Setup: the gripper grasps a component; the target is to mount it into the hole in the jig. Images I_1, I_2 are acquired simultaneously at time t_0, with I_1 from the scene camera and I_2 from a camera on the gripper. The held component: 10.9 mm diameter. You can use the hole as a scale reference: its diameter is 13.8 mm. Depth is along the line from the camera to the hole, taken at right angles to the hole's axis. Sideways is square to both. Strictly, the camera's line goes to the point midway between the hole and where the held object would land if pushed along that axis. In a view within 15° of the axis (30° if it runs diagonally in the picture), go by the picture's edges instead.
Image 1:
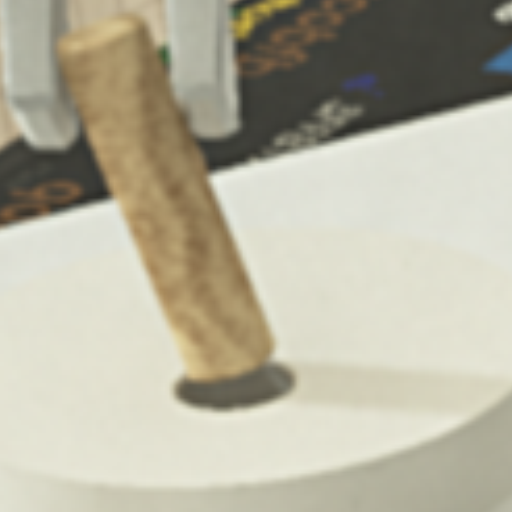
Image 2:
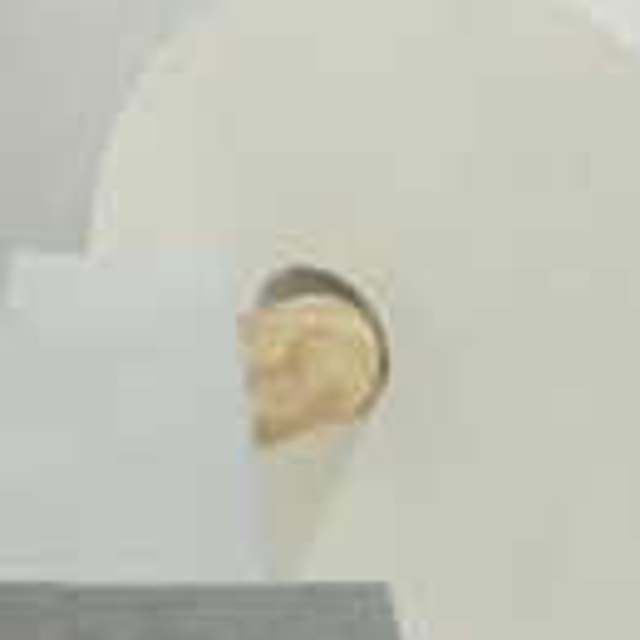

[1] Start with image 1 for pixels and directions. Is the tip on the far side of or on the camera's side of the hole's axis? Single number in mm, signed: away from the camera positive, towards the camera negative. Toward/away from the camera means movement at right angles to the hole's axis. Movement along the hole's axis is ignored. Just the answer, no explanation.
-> 1.8

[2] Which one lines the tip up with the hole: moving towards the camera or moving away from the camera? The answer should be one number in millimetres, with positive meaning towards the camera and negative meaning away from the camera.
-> 1.8

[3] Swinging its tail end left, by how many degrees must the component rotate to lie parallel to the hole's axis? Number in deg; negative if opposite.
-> -14

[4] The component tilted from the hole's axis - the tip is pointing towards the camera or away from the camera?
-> towards

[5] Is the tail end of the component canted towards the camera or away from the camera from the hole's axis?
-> away
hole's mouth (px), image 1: x=235, y=384
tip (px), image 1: x=235, y=365
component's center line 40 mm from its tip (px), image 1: x=102, y=41
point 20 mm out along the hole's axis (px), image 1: x=212, y=224
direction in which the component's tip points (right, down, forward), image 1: [0.28, 0.86, 0.43]
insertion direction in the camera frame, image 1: [0.01, 0.84, 0.54]
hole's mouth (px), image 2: x=317, y=344
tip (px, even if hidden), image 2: x=324, y=357
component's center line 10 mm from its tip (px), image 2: x=271, y=374
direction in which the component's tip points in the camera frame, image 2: [0.51, 0.09, 0.86]
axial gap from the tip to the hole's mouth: 1.5 mm
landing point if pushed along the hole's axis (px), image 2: x=334, y=350
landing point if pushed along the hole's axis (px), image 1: x=236, y=377
